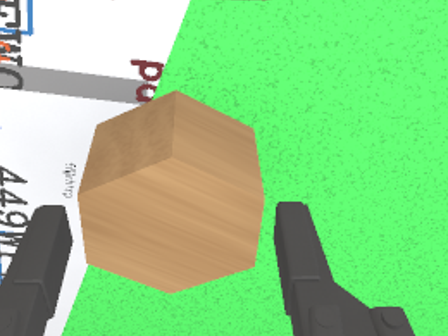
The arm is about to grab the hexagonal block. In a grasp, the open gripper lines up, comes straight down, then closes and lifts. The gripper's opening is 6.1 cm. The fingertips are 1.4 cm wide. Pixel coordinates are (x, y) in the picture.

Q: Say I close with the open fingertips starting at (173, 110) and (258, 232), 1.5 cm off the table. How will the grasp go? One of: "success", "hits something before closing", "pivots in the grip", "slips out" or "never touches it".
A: success
